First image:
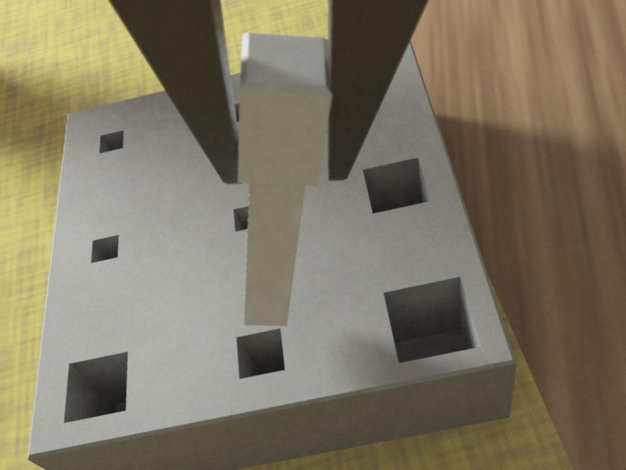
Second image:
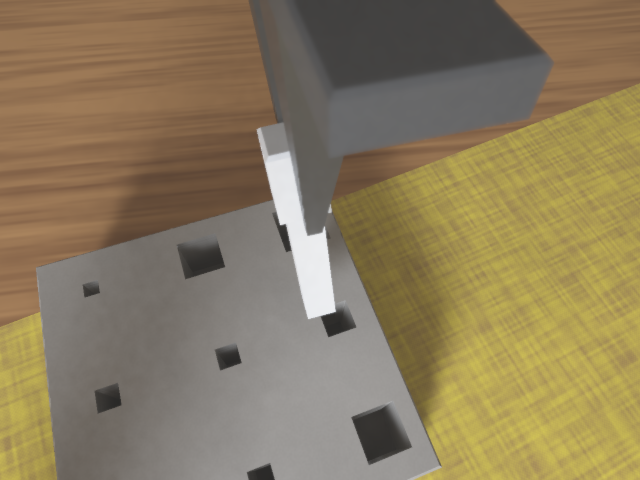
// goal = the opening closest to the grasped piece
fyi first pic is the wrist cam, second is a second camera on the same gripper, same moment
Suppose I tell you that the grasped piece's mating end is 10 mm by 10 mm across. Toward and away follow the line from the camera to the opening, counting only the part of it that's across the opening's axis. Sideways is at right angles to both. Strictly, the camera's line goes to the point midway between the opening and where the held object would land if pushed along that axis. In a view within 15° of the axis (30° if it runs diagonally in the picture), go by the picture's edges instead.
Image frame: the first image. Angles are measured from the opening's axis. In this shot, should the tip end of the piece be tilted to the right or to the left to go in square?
It should be tilted to the right.
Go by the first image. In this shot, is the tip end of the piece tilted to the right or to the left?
It's tilted to the left.
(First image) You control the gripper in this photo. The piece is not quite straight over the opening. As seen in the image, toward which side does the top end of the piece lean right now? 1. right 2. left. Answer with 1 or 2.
1
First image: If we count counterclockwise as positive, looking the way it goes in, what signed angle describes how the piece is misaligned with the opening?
-5°
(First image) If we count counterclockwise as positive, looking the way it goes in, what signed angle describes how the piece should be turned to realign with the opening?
5°
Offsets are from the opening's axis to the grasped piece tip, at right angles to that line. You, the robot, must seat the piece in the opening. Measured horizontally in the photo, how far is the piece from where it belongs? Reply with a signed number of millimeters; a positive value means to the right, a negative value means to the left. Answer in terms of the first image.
+6.3 mm
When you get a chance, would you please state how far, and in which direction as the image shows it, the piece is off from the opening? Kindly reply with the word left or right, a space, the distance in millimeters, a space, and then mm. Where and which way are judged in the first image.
right 6.3 mm
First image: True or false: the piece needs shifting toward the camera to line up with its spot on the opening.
True
